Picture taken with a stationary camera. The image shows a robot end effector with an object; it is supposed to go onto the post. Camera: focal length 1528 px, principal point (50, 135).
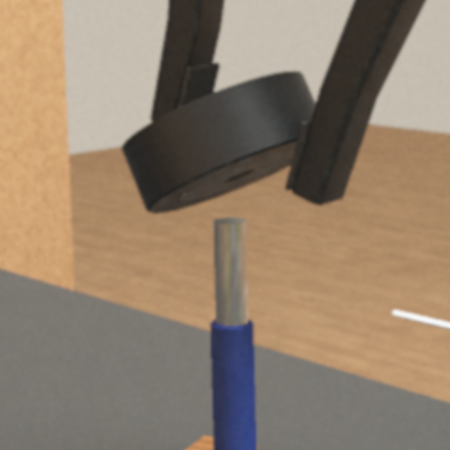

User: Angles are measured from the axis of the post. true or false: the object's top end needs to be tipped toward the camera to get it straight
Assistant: true
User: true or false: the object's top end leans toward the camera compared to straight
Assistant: false
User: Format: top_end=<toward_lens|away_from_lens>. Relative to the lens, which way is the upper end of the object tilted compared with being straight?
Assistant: top_end=away_from_lens
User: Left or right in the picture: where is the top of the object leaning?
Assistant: Left
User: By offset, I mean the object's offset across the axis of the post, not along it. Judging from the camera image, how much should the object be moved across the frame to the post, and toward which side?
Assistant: 3 mm toward the left
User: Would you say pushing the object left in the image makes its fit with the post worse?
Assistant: No
